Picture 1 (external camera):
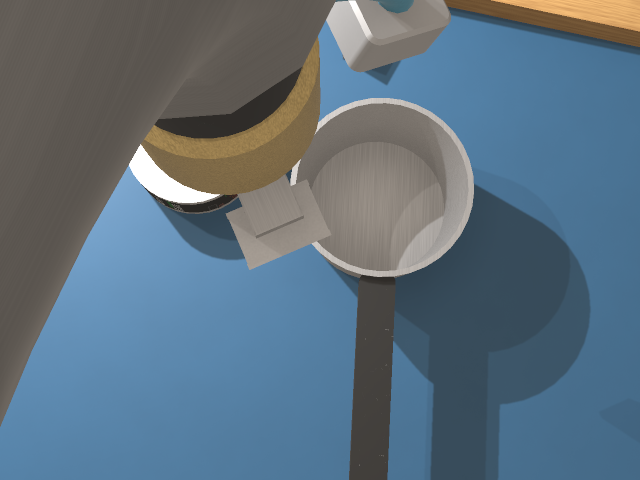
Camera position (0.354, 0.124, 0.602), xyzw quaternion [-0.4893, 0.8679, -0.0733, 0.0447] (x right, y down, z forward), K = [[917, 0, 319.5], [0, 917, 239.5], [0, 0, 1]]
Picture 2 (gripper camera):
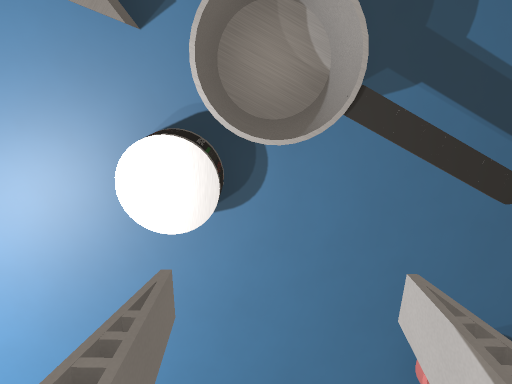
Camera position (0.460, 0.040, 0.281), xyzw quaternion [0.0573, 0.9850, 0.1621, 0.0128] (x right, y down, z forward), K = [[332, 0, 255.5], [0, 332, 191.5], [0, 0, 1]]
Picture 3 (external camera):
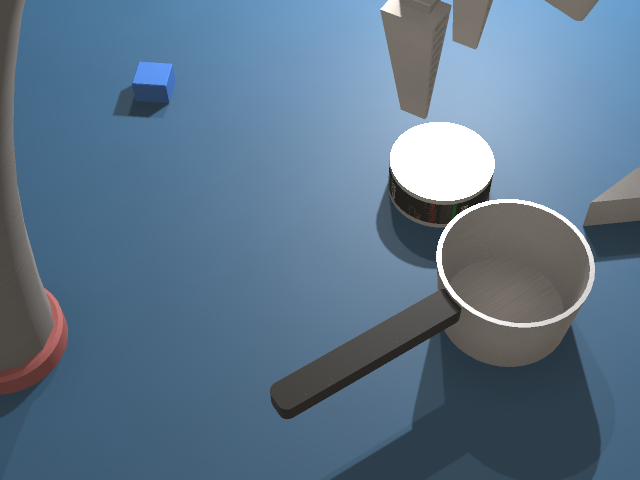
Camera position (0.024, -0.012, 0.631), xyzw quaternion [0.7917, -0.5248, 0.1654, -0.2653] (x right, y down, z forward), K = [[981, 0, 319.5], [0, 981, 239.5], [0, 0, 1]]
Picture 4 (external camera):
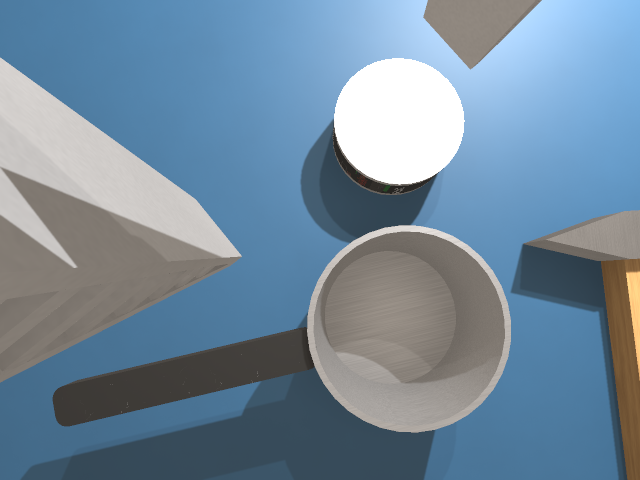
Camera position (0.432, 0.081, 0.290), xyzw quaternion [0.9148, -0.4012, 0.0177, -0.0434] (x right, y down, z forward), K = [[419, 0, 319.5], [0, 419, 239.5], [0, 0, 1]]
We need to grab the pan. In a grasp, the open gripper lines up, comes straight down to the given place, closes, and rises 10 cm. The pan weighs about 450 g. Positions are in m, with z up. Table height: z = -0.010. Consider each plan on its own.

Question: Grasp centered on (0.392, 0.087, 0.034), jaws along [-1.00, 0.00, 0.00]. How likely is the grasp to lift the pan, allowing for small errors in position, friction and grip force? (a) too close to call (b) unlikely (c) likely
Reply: b

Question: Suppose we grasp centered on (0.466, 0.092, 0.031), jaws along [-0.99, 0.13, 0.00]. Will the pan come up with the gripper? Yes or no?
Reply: No

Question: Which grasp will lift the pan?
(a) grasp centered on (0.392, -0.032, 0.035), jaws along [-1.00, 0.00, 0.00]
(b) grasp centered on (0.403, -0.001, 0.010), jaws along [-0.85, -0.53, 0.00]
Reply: (b)

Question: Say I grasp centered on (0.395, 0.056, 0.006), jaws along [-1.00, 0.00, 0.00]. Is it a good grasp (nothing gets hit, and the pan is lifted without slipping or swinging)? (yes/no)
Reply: no
